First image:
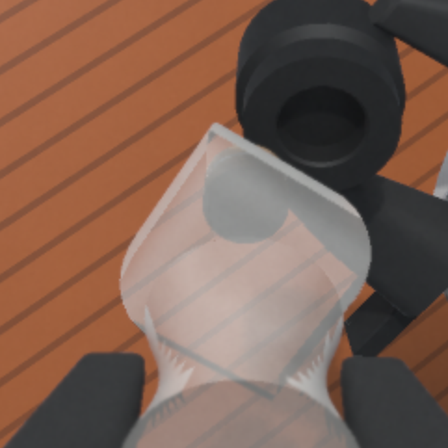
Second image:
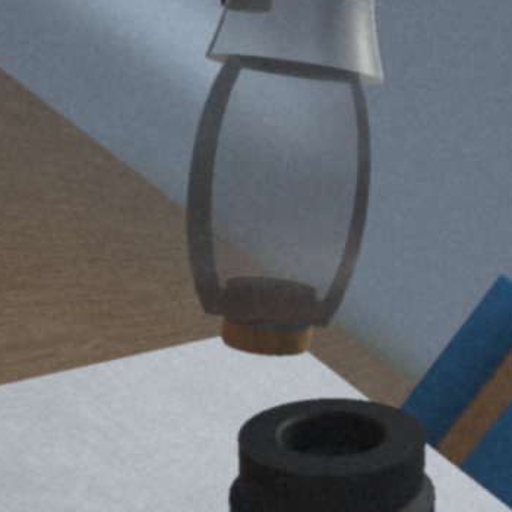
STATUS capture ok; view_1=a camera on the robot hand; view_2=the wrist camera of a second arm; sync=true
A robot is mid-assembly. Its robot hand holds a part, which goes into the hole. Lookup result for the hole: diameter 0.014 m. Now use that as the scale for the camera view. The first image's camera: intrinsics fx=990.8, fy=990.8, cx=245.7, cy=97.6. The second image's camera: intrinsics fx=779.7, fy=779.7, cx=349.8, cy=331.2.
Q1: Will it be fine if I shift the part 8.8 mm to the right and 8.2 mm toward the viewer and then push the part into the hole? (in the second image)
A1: No. Tilt the part's back end 8° to the left and 3° toward the viewer, pivoting on its tip. Then make that move, and slide it straight in.
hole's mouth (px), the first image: (321, 127)
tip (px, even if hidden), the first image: (245, 179)
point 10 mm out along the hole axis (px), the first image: (324, 163)
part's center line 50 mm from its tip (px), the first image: (242, 399)
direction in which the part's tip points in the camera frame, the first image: [0.01, -0.38, 0.93]
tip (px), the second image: (265, 344)
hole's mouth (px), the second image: (331, 432)
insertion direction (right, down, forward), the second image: [0.00, 0.96, 0.29]
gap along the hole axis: 9.8 mm
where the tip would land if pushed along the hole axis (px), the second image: (267, 410)
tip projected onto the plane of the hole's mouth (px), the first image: (247, 143)

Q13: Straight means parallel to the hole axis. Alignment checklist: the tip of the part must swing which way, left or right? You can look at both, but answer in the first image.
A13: right
